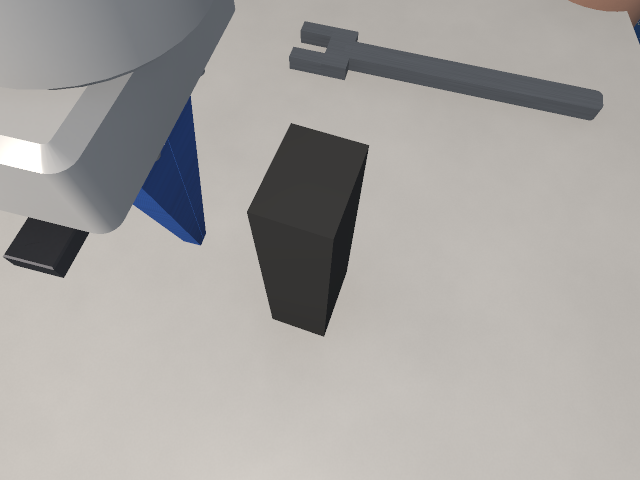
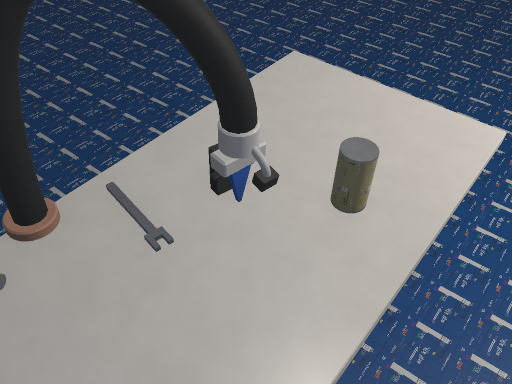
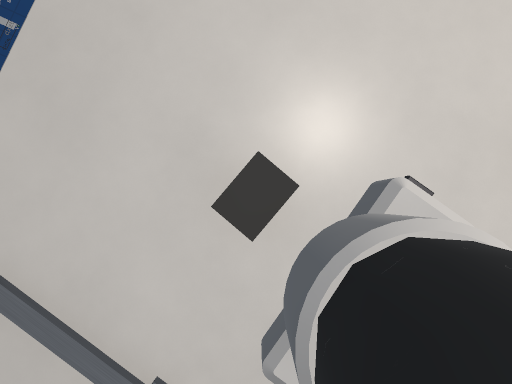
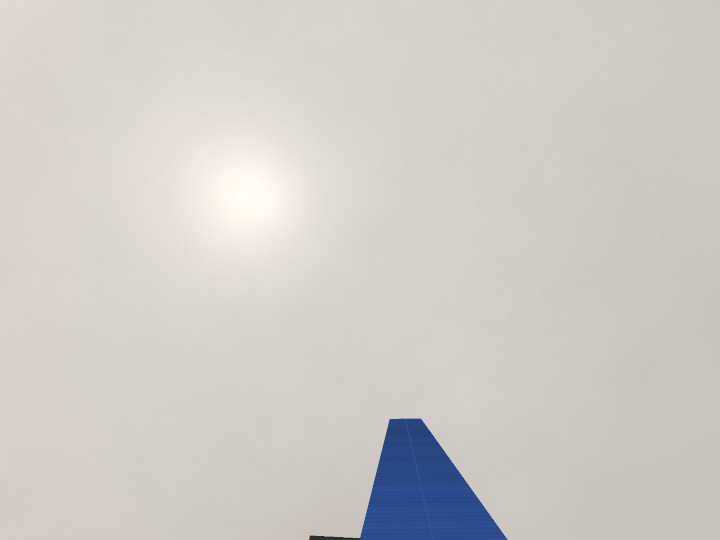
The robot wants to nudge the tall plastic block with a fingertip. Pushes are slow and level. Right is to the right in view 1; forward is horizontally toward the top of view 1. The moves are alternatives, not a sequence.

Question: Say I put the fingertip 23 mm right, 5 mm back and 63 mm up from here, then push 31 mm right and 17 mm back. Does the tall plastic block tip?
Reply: Yes.

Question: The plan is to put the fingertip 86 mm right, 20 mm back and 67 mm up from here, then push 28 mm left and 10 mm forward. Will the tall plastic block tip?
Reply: Yes.

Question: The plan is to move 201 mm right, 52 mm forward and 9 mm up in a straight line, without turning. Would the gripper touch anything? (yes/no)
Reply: yes

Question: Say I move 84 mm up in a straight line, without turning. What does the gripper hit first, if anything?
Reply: Nothing

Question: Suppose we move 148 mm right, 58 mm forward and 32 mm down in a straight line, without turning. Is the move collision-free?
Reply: No.

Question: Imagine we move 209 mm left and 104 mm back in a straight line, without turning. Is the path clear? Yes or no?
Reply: No
